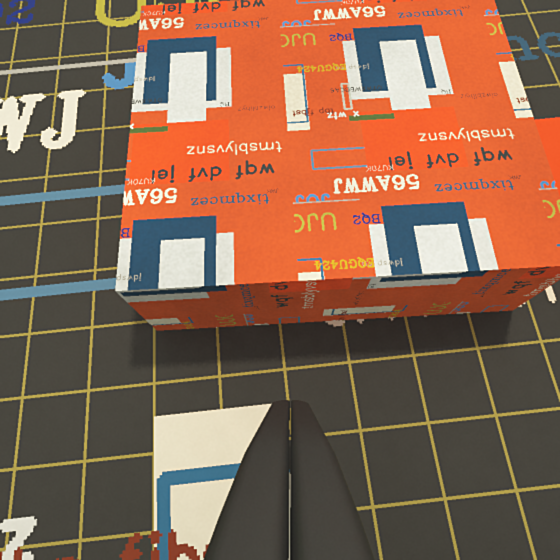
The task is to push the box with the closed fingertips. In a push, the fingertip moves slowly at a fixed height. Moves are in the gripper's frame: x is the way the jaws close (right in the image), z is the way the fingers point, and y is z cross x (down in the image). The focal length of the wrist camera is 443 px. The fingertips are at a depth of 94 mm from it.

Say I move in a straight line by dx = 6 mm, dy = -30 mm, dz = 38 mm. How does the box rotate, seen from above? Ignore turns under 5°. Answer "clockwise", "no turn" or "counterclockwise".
no turn
